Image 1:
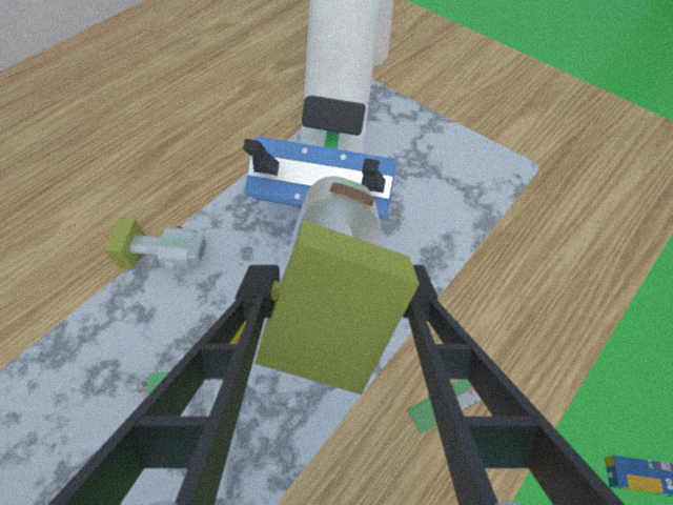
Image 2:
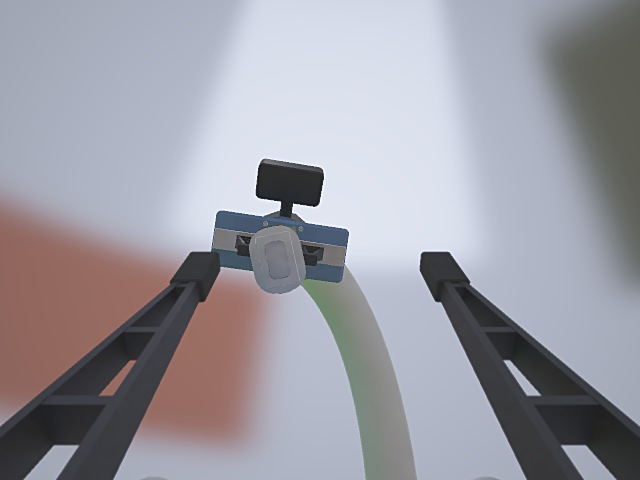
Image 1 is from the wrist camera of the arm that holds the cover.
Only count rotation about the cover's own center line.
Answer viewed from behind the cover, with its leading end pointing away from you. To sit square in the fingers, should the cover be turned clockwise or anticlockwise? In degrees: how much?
Anticlockwise, 21°
